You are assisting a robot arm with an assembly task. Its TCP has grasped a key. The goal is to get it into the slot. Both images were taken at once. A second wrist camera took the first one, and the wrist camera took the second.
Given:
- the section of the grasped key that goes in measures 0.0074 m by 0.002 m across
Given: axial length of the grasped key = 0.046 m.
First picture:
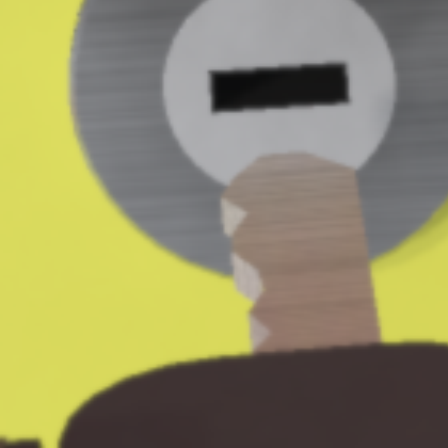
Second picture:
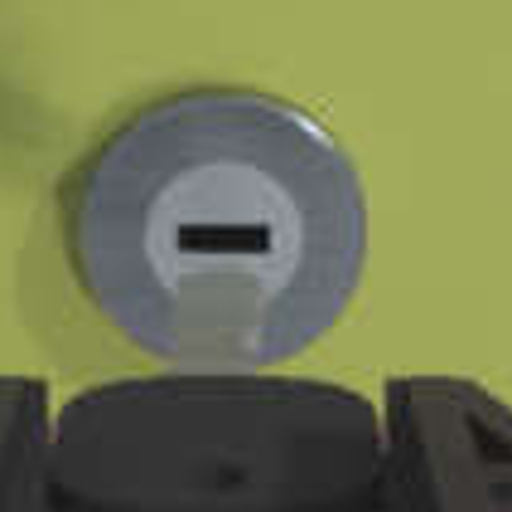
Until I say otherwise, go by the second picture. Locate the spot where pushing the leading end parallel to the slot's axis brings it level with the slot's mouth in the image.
(224, 230)

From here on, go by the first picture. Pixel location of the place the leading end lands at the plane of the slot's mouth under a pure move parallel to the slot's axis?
(280, 98)

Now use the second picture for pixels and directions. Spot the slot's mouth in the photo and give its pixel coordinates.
(224, 238)

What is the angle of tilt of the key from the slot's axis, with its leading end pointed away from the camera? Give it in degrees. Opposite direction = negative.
1

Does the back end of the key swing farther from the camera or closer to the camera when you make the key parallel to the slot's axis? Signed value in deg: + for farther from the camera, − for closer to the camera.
1

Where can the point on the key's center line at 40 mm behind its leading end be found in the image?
(215, 489)

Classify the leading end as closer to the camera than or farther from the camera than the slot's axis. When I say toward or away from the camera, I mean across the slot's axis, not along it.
Closer

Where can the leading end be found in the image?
(224, 278)

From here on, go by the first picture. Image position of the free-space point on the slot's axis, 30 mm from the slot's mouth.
(288, 293)

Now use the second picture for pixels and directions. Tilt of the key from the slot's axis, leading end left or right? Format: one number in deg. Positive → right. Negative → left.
1

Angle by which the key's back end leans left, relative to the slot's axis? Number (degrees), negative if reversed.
1

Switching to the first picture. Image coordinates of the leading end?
(283, 170)

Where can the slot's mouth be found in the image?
(279, 87)

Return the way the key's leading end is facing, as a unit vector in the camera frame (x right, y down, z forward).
[0.00, -0.20, 0.98]

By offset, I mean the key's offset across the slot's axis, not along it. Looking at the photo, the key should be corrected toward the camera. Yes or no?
Yes

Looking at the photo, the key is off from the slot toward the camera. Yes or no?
No
